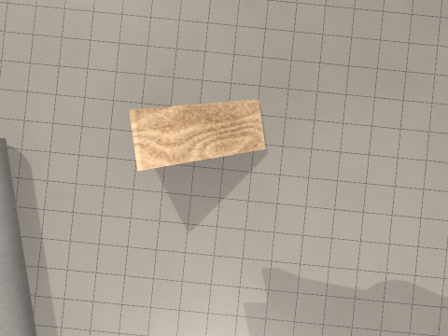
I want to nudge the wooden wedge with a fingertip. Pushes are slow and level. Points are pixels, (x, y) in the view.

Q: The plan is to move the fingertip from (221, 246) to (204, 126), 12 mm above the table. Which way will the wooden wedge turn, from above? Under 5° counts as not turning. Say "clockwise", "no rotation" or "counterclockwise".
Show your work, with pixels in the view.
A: In the view, it goes mostly up.
The center of mass is at (187, 134).
The push's line passes right of the center of mass.
Pushing up, right of the center of mass, turns it counterclockwise.
Answer: counterclockwise
